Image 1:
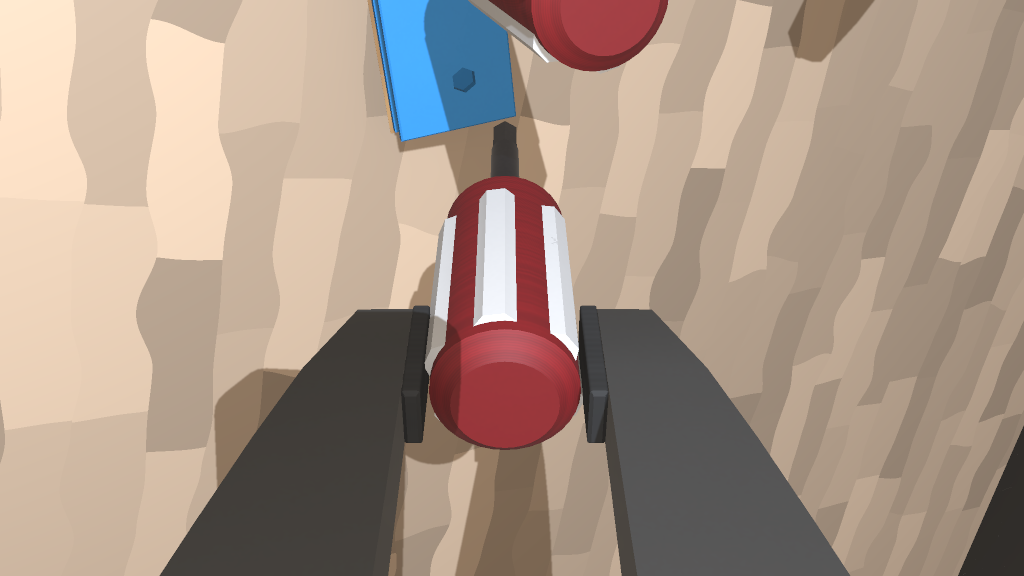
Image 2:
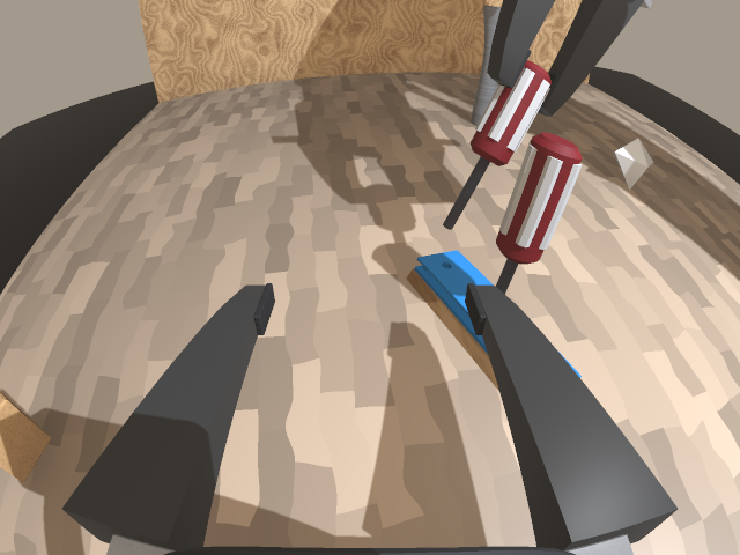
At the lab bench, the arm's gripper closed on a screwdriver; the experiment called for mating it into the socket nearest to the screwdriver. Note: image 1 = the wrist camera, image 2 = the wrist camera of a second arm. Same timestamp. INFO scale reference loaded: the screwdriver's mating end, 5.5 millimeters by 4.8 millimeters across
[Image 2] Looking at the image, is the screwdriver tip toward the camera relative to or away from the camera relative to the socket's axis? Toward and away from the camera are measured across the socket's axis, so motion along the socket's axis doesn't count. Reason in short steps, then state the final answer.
Image 2: tip at x=447, y=227, socket at x=446, y=265
Image 1: tip at x=504, y=132, socket at x=464, y=80
Let g be the gap along the axis, d the offset away from image 2's camera, and s the offset to the right in image 2
s ≈ -5.8 mm
In image 2 it looks 18.3 mm out along the axis: 0.84 g + 0.54 d + 0.01 s = 18.3
In image 1 it looks -1.6 mm across the axis (right is positive): -0.99 d - 0.16 s = -1.6
Solving: g = 20.2 mm, d = 2.6 mm
=> away
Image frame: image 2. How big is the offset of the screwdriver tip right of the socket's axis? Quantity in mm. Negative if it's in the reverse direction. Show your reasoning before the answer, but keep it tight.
Tip at x=447, y=227, socket at x=446, y=265
Gap along the axis ≈ 20.1 mm
Pushed straight in, it lands at x=437, y=259
Its miss has a component of 10.9 px left
Scale that way ≈ 1.89 px/mm
Offset = 10.9 / 1.89 = 5.8 mm
=> -5.8
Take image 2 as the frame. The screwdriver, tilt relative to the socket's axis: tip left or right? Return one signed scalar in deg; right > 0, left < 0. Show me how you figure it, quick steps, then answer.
Tip at x=447, y=227
50 mm back along its center line: x=496, y=140
If it were straight, that would be at x=473, y=133
The difference has a component of 23.5 px right
At about 2.16 px/mm, that's 23.5 / 2.16 = 10.9 mm
Its rear end leans asin(10.9 / 50) = 13° that way, so its tip points left
=> -13
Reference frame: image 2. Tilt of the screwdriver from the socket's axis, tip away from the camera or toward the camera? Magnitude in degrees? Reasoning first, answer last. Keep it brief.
If it were straight, the screwdriver would be seen about 63° from end-on
It's seen about 77° from end-on
Its rear end leans 77 - 63 = 14° away from the camera, so its tip points toward the camera
=> toward, 14°
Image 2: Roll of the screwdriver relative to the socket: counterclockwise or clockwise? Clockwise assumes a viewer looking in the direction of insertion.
clockwise
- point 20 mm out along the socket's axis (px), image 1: x=491, y=108
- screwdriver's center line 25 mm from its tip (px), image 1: x=504, y=184
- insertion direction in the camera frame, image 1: [-0.32, -0.47, 0.83]
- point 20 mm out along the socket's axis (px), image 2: x=457, y=233
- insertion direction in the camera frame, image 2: [-0.15, 0.78, 0.61]
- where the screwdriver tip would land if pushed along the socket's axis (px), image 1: x=476, y=102
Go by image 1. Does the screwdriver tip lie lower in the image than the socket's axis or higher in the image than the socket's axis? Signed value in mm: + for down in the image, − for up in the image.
+5.6
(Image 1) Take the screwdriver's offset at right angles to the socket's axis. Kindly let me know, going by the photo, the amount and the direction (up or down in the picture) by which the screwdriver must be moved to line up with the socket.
Up, 5.6 mm
